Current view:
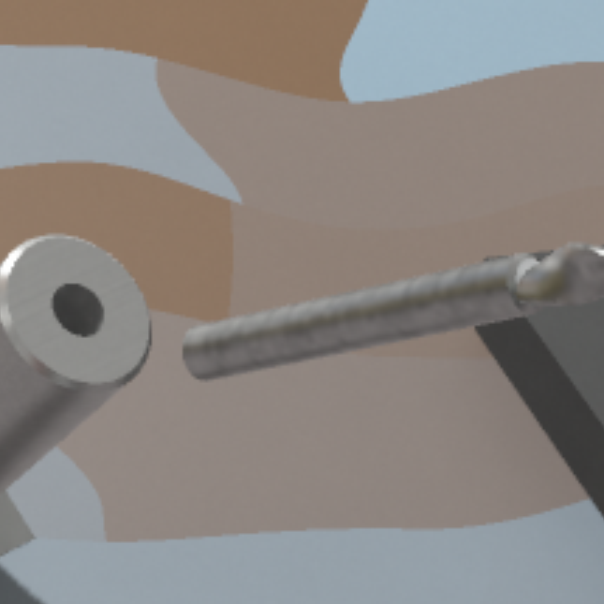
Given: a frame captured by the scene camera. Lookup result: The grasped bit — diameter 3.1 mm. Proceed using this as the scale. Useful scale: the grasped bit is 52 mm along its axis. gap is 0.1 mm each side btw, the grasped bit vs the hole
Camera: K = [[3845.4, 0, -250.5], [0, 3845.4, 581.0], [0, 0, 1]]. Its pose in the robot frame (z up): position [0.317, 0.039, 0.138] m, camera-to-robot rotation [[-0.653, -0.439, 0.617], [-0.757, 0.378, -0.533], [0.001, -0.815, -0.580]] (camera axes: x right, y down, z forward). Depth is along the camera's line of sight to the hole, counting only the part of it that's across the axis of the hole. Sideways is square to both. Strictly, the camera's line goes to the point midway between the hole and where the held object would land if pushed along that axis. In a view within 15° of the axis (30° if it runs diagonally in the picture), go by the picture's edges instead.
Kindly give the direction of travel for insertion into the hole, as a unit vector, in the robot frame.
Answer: [0.61, 0.00, -0.79]
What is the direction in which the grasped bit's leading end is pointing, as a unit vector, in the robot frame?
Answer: [0.84, 0.08, -0.54]
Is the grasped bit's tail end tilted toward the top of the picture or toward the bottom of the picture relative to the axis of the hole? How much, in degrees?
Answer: 20° down
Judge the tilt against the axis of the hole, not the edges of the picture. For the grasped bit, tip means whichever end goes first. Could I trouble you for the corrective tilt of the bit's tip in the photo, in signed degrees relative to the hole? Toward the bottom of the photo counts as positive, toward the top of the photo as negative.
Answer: +20°
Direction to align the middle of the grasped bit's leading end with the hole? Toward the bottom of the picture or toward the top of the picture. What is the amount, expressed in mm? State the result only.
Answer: 6.3 mm up
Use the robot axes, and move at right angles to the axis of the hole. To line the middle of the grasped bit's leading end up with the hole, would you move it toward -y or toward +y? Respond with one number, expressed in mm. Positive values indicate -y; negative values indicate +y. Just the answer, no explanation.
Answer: 1.8
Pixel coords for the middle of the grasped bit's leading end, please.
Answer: (198, 354)
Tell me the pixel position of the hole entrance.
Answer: (78, 309)
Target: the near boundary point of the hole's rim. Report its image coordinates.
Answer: (61, 325)
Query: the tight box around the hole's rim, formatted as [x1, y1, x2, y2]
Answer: [52, 283, 104, 336]
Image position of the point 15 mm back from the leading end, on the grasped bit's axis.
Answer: (403, 310)
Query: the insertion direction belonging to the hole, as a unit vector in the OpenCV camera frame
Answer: [-0.40, 0.38, 0.84]
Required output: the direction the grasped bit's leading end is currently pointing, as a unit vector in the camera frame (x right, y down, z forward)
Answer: [-0.61, 0.10, 0.79]
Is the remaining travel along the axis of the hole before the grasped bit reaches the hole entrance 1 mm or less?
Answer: no
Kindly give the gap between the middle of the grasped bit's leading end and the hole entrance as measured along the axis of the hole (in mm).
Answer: 9.0
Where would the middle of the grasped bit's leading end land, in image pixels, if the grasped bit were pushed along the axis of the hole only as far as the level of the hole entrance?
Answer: (119, 422)
